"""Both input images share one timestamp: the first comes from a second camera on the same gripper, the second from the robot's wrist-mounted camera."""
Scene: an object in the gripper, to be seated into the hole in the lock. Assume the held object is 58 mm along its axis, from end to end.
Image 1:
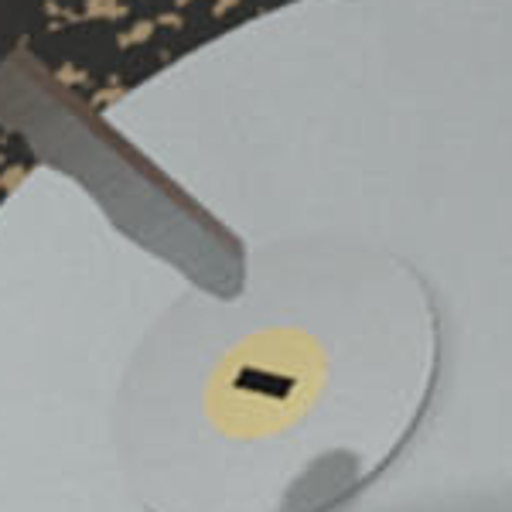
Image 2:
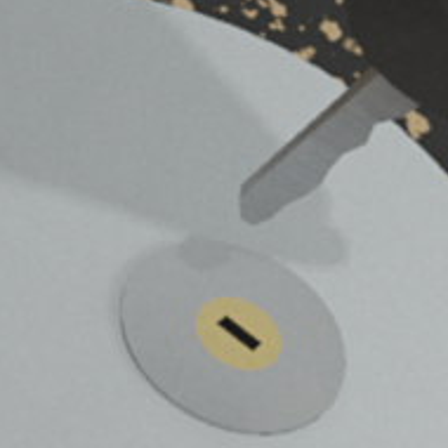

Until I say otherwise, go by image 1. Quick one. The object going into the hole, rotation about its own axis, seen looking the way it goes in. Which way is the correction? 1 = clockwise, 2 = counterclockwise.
1
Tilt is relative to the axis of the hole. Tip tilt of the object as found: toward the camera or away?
As found, the tip is tilted 11.7° toward the camera.
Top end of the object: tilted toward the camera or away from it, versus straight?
Away
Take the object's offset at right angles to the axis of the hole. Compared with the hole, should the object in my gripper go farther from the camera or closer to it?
It should go farther from the camera.
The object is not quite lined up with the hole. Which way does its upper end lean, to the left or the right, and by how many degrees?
To the left, 11.6°
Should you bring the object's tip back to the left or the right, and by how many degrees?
The left, 11.6°
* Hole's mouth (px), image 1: (263, 383)
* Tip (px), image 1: (235, 287)
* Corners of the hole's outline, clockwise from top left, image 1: (243, 365), (298, 379), (285, 401), (230, 386)
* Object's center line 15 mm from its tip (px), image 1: (118, 186)
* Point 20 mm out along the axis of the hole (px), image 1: (179, 262)
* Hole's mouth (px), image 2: (239, 333)
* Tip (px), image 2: (247, 215)
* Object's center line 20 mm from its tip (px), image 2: (342, 133)
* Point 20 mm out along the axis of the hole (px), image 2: (285, 242)
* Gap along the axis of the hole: 19 mm
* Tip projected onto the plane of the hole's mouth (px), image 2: (207, 304)
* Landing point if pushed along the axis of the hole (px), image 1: (312, 402)
